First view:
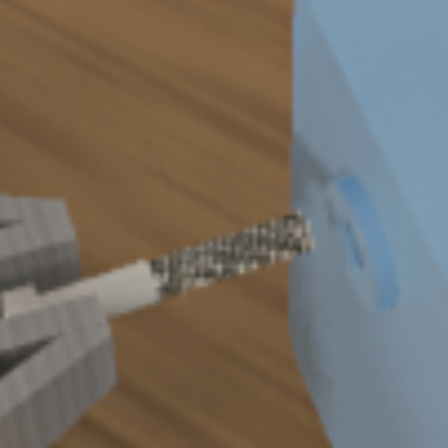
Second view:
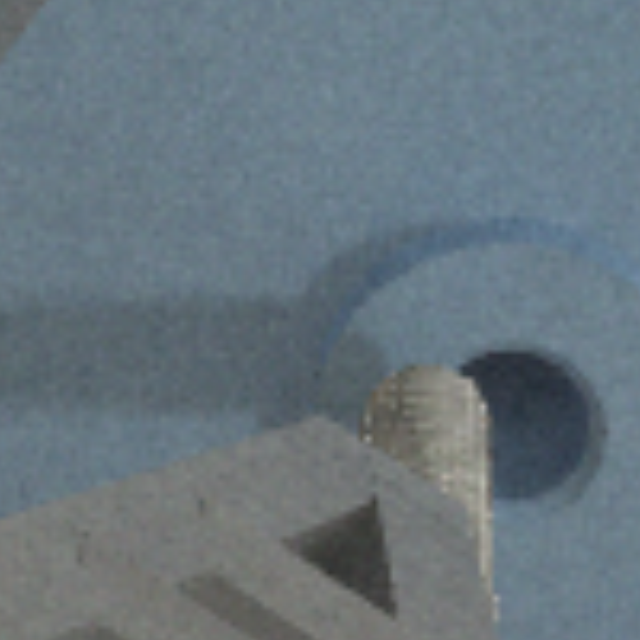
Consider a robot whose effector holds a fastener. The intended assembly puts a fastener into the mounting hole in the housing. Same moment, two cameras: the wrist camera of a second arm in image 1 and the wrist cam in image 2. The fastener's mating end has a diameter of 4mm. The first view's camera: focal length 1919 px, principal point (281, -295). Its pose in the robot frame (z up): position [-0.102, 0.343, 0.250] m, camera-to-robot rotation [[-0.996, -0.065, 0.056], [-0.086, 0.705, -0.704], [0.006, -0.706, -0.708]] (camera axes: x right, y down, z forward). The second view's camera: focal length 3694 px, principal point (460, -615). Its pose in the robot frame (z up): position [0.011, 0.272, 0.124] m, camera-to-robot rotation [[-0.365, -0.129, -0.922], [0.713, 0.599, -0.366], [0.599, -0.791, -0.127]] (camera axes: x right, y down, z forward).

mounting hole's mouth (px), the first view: (351, 247)
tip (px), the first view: (307, 230)
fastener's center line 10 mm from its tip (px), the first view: (208, 262)
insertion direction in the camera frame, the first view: [0.93, -0.26, 0.27]
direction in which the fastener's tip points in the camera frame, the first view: [0.93, -0.22, 0.28]
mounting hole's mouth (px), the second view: (509, 433)
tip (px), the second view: (425, 422)
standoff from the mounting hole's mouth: 3.2 mm
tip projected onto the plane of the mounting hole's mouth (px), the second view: (426, 378)
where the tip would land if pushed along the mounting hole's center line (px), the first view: (338, 219)

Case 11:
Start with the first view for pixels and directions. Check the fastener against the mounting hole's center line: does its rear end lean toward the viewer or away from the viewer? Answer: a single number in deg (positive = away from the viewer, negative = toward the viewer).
-2

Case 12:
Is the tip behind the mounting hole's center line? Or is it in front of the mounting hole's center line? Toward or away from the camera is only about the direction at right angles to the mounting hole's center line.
behind

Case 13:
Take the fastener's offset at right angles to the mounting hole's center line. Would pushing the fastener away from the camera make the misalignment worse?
Yes
